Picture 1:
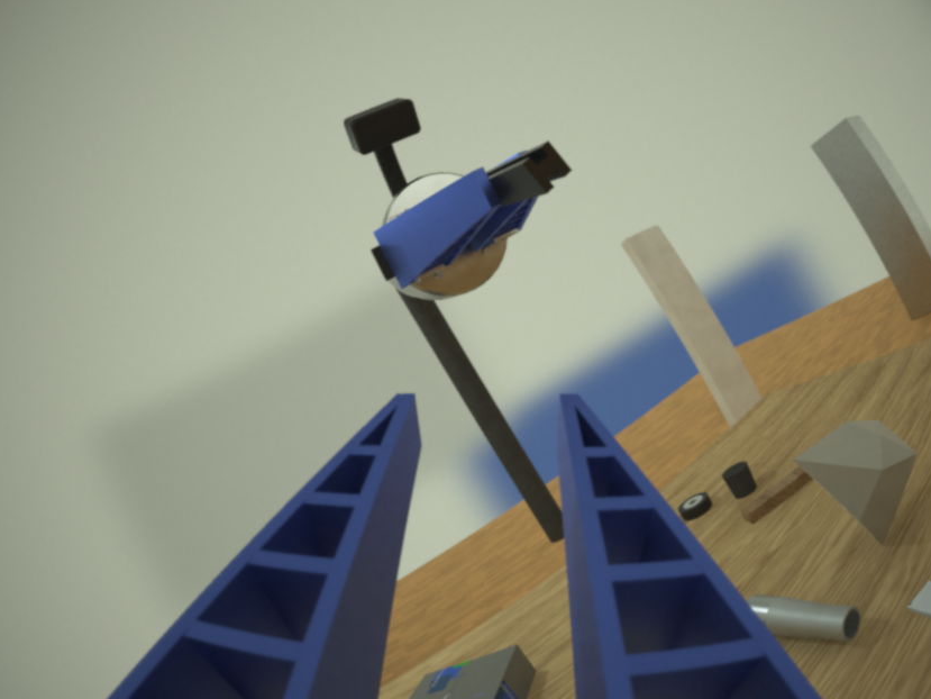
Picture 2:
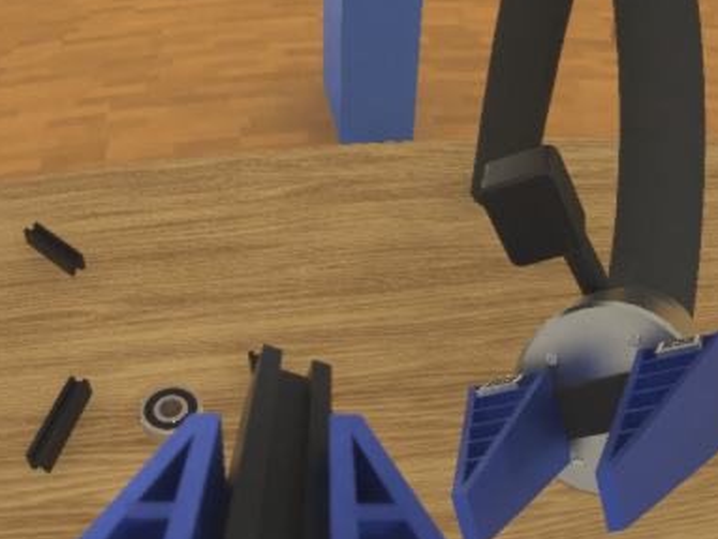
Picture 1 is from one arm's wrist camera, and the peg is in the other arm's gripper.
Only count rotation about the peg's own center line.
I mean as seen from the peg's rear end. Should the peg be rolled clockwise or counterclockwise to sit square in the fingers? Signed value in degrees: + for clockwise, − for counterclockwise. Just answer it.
-19
